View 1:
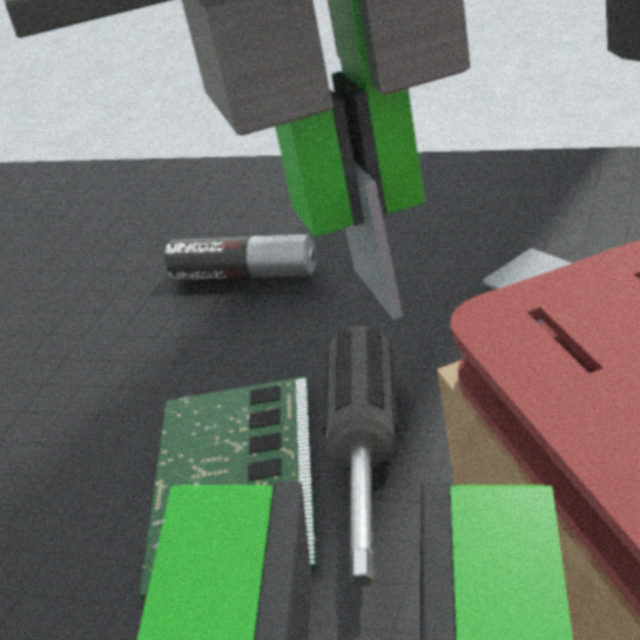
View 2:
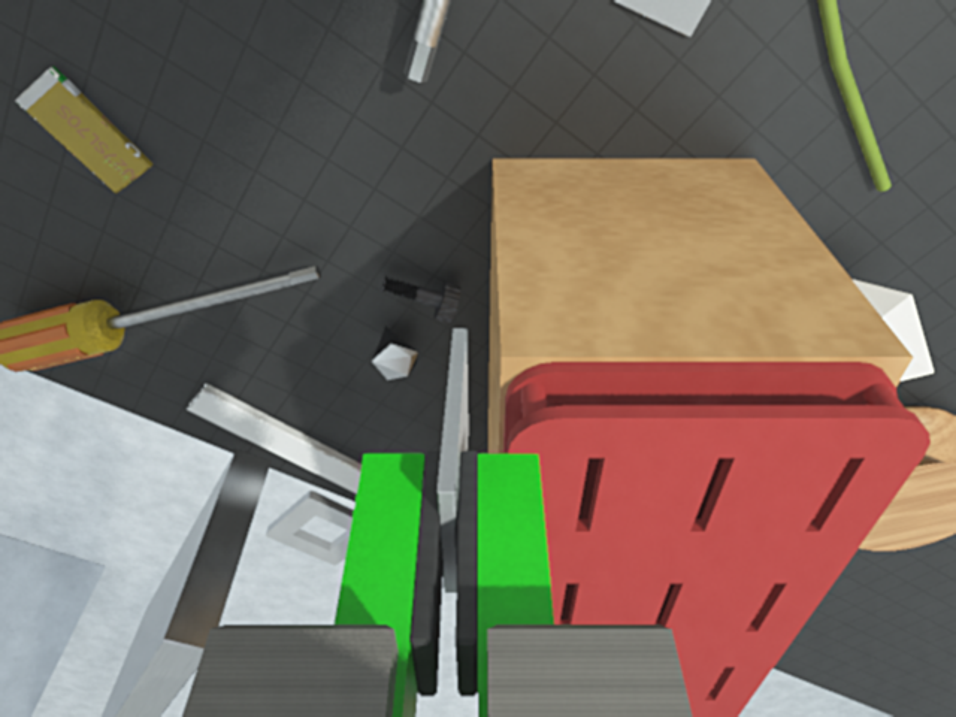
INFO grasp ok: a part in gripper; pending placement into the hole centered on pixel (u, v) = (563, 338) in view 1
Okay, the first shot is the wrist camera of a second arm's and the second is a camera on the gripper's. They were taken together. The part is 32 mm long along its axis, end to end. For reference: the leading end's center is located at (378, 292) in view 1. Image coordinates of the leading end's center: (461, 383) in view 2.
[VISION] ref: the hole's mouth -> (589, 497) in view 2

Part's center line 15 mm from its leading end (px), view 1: (365, 233)
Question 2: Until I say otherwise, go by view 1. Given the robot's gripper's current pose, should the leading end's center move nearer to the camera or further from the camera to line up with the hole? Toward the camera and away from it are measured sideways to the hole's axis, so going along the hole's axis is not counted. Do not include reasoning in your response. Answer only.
Nearer
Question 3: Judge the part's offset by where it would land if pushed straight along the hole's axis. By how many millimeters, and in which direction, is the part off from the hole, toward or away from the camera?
22.8 mm away from the camera
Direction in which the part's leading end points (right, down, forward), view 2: [0.03, -0.66, 0.75]
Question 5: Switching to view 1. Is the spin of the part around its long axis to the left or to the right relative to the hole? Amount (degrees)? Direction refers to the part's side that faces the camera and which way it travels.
0°
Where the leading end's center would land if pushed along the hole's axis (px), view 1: (379, 300)
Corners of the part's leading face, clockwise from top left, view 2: (453, 328), (466, 328), (468, 430), (456, 430)
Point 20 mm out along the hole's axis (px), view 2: (603, 585)
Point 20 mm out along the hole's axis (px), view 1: (557, 252)
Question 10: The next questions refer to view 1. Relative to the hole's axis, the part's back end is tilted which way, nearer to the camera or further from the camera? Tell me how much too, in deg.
Nearer, 1°
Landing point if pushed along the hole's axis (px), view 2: (461, 375)
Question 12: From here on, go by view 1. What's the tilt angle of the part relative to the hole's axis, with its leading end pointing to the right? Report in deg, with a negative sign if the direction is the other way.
2
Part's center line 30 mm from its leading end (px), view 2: (449, 534)
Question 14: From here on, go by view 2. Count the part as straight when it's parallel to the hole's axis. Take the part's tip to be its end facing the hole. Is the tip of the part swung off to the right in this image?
Yes.
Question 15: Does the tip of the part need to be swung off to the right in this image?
No.
